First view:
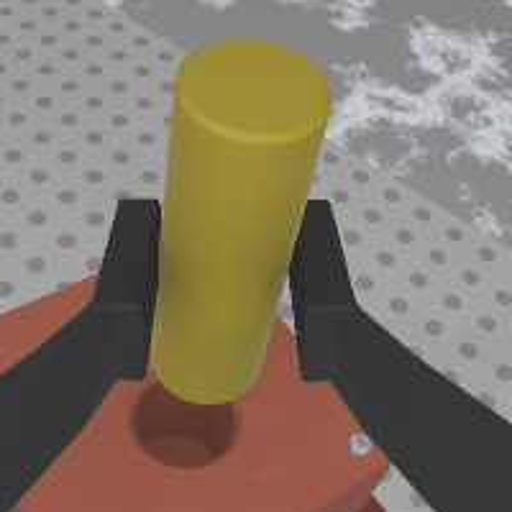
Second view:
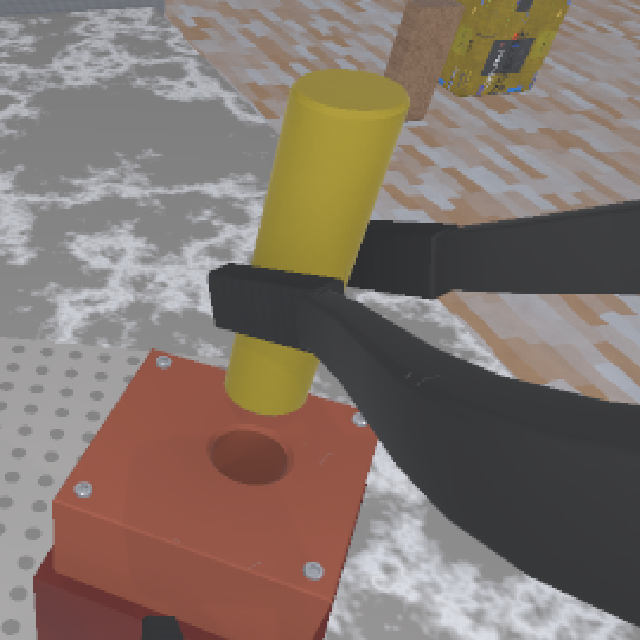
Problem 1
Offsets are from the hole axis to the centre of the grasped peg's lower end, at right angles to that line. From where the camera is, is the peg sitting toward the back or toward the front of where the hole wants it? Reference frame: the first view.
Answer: back
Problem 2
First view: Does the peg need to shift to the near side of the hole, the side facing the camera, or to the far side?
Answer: near
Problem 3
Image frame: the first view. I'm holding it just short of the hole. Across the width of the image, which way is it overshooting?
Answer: To the right.
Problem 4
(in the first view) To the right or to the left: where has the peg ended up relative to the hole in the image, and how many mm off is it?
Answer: To the right, 1.6 mm
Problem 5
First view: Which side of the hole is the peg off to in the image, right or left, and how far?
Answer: Right, 1.6 mm
